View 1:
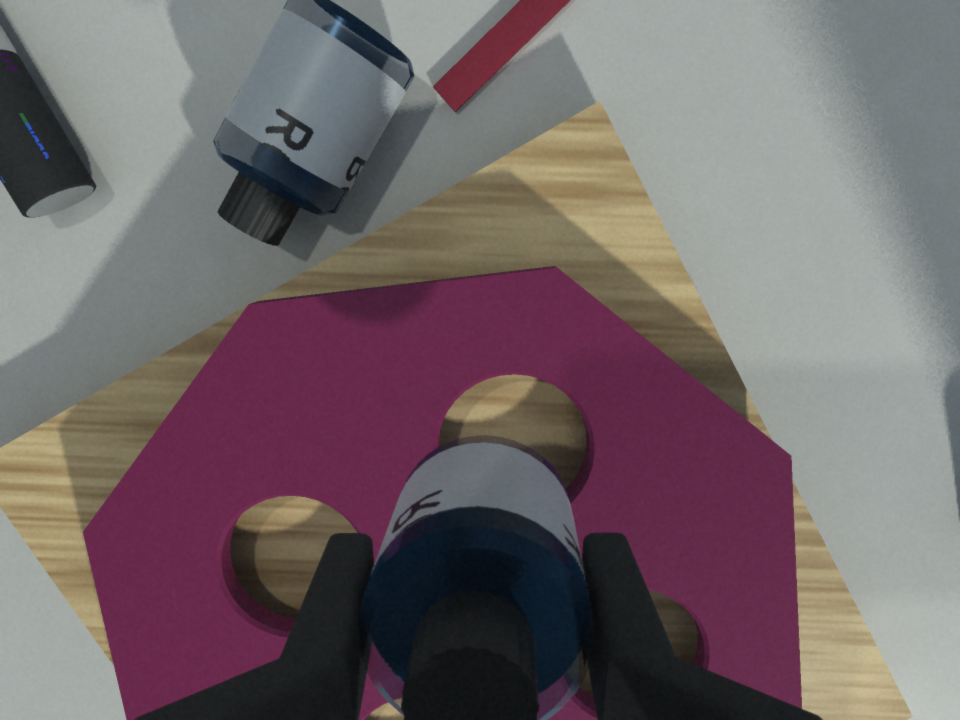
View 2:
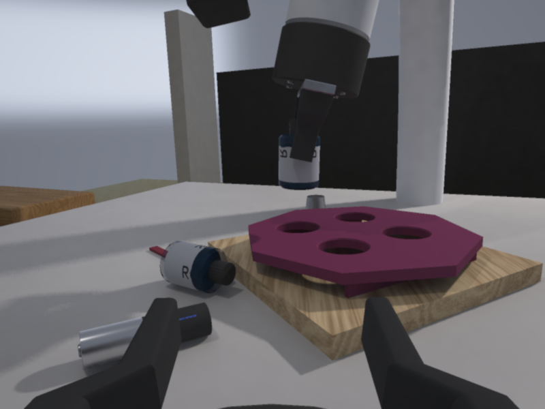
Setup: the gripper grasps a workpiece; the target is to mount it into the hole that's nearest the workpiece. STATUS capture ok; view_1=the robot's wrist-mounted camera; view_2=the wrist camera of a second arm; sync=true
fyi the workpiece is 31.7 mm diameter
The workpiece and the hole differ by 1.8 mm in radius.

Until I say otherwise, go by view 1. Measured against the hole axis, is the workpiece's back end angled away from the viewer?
Yes

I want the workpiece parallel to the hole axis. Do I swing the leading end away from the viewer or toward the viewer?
Away

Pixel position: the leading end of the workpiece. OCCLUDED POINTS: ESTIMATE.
x=484, y=513

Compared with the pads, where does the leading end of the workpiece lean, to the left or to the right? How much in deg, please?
Right, 2°

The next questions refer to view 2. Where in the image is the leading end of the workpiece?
x=298, y=186

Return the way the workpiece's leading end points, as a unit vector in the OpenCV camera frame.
[0.00, 0.97, 0.23]

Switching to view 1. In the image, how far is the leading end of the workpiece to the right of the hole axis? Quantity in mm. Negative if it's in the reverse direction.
-6

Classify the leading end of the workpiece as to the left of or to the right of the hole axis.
Left

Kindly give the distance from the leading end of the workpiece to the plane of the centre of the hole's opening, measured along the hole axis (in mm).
35 mm

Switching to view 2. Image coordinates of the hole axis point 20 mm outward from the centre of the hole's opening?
x=297, y=203

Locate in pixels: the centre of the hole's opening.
x=297, y=226

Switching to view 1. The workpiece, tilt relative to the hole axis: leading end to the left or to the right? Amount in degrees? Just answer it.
Right, 1°

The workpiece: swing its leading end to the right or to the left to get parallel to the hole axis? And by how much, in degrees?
Left, 1°

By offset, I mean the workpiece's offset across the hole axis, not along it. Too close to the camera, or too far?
Too far.

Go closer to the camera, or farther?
Closer.

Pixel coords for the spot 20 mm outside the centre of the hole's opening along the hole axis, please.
x=516, y=480

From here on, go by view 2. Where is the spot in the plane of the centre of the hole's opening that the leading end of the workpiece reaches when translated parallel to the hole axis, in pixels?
x=299, y=228

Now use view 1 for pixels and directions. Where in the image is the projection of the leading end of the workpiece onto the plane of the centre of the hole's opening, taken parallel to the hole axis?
x=486, y=454

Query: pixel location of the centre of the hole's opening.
x=513, y=450

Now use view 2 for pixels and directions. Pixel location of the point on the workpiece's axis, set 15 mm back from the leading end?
x=298, y=168

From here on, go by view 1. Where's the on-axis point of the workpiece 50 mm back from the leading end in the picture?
x=470, y=691

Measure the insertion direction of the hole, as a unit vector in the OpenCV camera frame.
[0.02, -0.19, 0.98]

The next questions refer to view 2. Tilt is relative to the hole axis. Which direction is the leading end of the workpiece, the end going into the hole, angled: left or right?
left
